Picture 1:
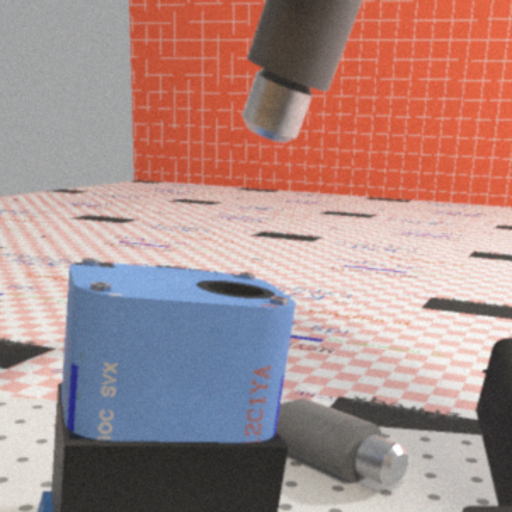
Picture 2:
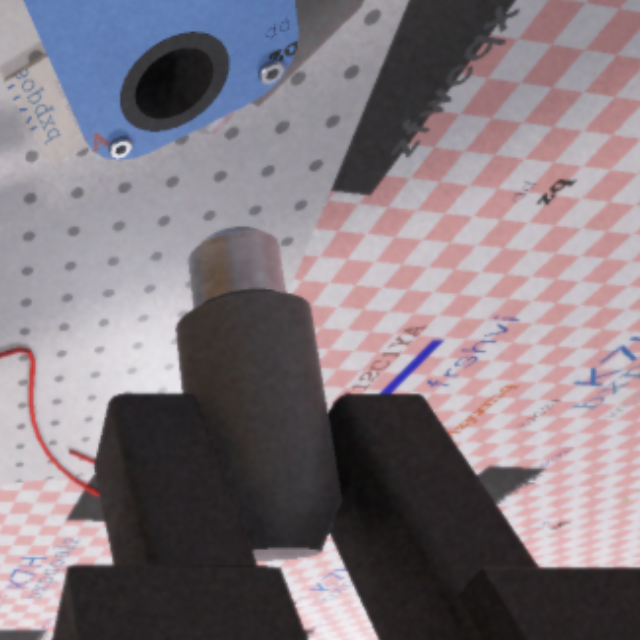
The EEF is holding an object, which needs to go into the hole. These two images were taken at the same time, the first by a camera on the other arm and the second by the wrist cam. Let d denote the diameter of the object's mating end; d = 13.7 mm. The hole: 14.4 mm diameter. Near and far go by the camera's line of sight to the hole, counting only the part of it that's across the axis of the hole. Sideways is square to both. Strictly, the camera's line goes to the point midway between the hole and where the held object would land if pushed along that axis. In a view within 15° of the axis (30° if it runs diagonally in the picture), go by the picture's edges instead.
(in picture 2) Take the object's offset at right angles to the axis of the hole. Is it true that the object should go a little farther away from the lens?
No
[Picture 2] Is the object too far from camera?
Yes
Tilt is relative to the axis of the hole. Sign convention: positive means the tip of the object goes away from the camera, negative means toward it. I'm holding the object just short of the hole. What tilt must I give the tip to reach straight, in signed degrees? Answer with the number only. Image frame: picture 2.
7
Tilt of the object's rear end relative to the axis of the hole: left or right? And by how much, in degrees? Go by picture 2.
Left, 14°
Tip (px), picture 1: [266, 134]
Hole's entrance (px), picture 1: [235, 289]
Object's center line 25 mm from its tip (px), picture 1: [305, 23]
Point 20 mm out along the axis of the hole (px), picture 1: [246, 208]
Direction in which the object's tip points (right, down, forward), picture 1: [-0.35, 0.83, 0.45]
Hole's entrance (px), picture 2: [173, 84]
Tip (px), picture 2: [231, 242]
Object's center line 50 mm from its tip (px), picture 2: [270, 550]
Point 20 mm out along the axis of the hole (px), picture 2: [208, 155]
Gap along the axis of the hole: 38 mm
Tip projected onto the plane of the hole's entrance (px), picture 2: [163, 98]
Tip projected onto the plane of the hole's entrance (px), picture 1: [245, 292]
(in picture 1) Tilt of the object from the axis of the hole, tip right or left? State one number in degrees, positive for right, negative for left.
-12
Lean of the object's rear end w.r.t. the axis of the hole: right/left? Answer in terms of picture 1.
Right
